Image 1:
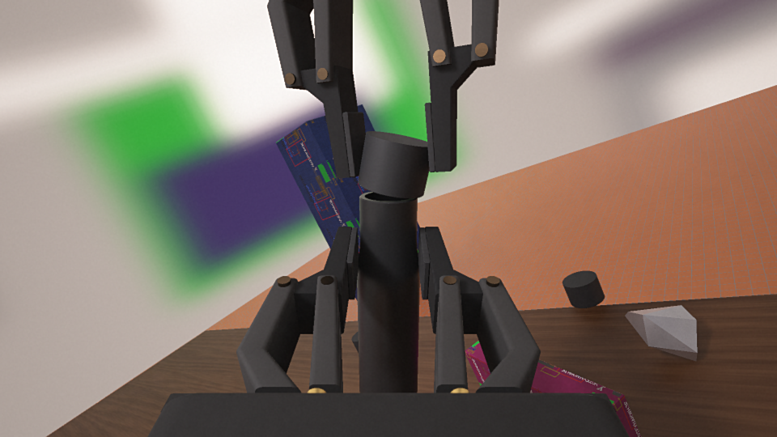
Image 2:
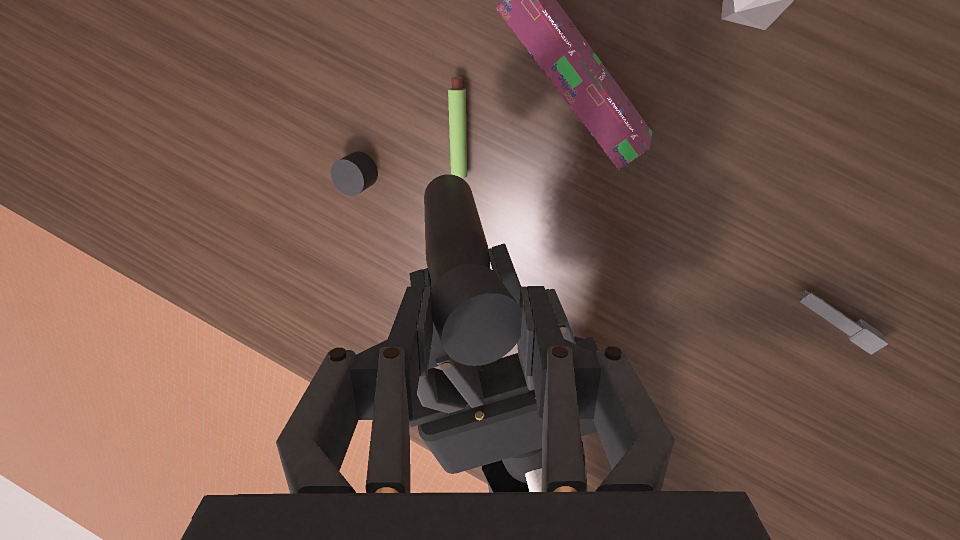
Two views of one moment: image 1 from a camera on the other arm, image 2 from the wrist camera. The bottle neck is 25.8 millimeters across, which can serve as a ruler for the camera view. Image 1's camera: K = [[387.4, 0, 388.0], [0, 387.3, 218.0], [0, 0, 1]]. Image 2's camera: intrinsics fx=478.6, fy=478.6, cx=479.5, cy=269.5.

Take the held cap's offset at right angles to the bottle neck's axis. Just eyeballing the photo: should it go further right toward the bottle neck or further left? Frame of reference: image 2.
It should go further left.

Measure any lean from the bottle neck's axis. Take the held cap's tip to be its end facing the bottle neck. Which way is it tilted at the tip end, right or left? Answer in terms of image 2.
left

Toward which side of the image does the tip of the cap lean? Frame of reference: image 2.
Left

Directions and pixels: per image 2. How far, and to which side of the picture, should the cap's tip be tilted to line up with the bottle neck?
11.1° to the right

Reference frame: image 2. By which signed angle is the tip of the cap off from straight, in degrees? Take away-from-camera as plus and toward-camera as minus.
-1.8°

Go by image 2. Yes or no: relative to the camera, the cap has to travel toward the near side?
No
